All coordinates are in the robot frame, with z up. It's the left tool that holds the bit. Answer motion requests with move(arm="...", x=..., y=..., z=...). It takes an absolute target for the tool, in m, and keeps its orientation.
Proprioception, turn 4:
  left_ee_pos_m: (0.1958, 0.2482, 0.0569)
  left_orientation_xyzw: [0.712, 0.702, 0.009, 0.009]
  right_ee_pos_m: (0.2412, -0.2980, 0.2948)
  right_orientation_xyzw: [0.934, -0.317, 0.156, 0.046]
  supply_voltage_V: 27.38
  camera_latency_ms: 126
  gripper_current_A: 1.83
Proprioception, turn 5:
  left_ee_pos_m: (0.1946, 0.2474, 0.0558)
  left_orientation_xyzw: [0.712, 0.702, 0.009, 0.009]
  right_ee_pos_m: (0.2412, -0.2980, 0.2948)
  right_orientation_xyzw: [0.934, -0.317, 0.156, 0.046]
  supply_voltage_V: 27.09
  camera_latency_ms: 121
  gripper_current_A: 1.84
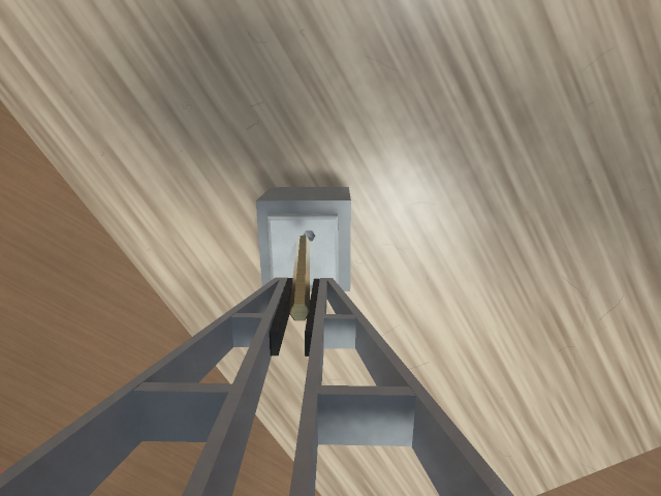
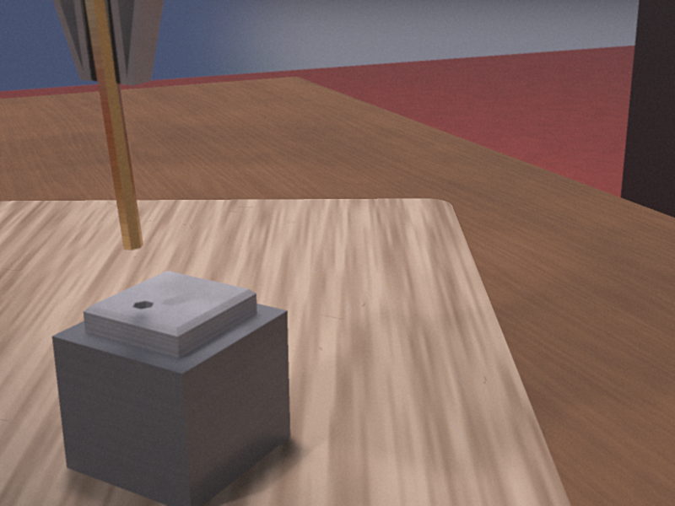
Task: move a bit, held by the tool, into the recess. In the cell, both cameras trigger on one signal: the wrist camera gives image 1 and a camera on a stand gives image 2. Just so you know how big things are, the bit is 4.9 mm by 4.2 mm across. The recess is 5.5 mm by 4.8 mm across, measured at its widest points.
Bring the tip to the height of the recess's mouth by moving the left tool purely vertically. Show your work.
Now at (0.1946, 0.2474, 0.0558)
Move by (0.0000, 0.0000, -0.0159)
x: 0.1946 + 0.0000 = 0.1946
y: 0.2474 + 0.0000 = 0.2474
z: 0.0558 - 0.0159 = 0.0399
So: move(arm="left", x=0.1946, y=0.2474, z=0.0399)
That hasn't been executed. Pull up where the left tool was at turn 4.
(0.1958, 0.2482, 0.0569)
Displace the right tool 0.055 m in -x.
move(arm="right", x=0.1862, y=-0.2980, z=0.2948)
